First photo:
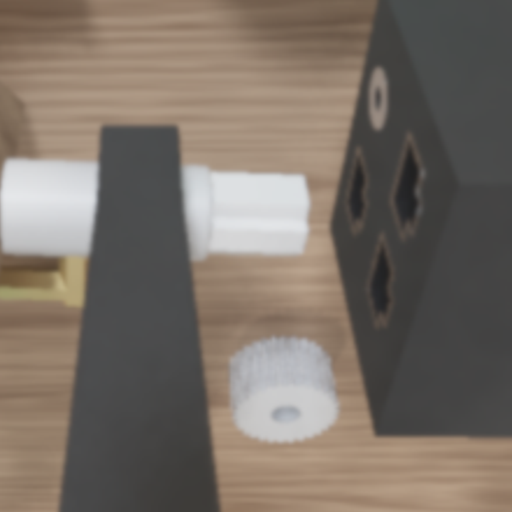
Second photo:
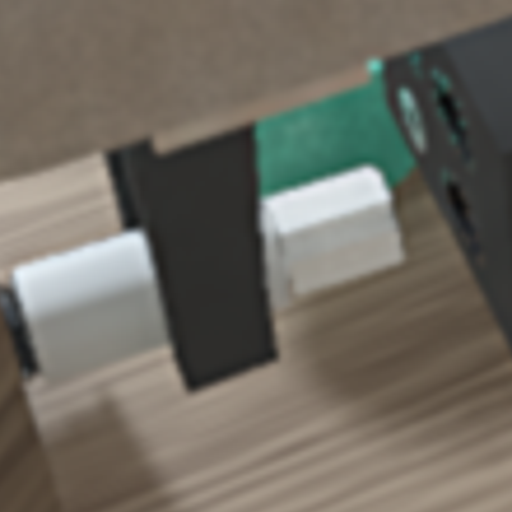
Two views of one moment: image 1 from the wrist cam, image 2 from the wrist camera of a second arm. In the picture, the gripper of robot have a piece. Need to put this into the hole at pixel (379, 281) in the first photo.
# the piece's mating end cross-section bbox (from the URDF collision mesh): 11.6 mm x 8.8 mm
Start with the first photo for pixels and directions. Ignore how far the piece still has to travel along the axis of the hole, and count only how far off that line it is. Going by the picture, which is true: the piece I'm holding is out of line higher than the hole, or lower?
higher
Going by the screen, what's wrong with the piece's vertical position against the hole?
It's high
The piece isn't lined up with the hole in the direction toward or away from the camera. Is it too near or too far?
Too far
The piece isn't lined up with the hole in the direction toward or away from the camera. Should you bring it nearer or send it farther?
Nearer
